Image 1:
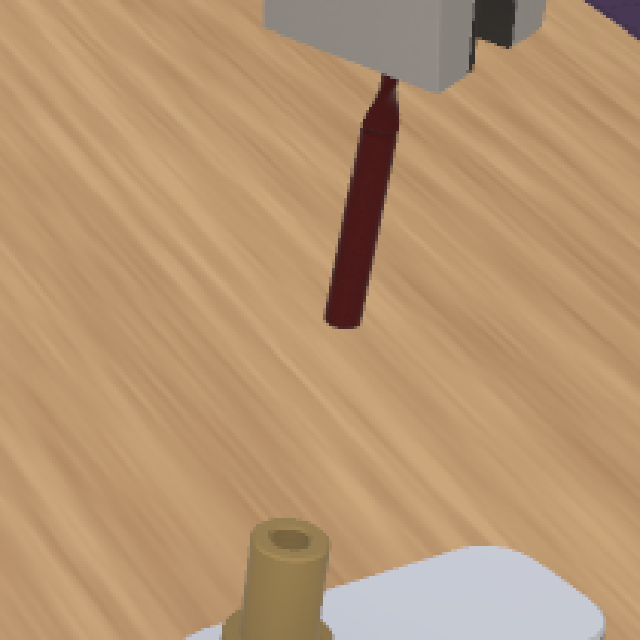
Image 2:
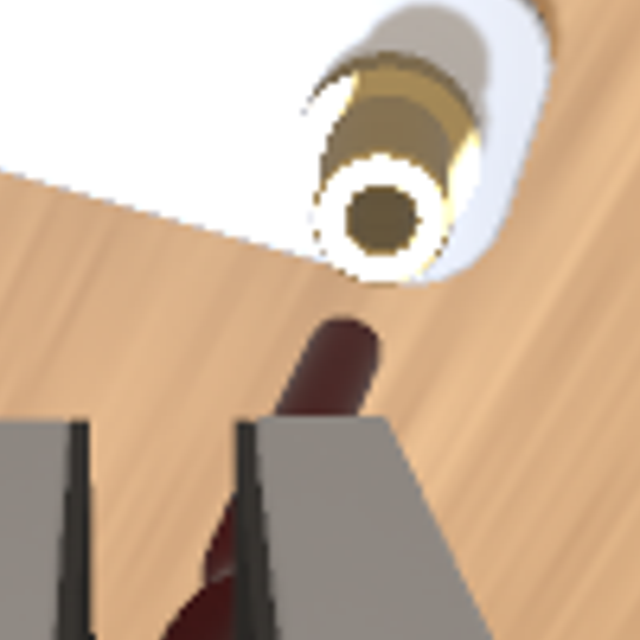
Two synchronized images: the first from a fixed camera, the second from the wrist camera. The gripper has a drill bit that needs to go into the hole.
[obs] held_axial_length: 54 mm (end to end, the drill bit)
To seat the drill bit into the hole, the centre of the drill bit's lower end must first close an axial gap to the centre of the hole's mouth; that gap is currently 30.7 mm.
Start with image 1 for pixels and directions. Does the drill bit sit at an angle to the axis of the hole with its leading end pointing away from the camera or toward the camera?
Toward
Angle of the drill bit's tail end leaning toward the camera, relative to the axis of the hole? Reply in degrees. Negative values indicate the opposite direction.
-7
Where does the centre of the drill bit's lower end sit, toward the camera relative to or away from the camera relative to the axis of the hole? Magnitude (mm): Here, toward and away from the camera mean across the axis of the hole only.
0.2 mm toward
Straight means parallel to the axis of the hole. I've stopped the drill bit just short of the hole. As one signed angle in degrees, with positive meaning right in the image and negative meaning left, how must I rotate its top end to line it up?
-3°
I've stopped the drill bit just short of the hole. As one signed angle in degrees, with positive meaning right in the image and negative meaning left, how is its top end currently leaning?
3°
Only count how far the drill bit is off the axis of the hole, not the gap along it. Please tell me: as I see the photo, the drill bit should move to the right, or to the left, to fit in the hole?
To the left
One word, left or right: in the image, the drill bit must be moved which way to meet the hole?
left
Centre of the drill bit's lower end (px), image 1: [341, 323]
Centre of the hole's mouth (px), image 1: [290, 537]
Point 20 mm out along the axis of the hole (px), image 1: [308, 398]
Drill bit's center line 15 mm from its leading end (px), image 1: [364, 205]
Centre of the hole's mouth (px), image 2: [381, 220]
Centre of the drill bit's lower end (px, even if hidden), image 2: [346, 348]
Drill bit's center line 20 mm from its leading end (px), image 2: [279, 495]
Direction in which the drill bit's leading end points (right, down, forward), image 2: [0.22, -0.43, 0.88]
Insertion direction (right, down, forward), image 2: [0.09, -0.42, 0.90]
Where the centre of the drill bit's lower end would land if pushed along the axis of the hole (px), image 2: [363, 187]
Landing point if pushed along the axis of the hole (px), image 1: [312, 541]
